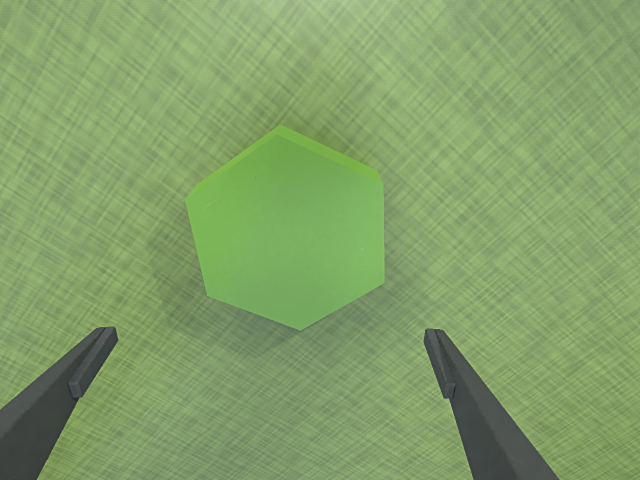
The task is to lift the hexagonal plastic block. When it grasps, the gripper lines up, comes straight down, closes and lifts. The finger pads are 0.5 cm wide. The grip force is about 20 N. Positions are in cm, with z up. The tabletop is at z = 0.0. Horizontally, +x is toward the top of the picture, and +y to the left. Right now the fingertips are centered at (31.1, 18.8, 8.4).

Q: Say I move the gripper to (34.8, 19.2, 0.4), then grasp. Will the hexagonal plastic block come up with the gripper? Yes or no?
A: No
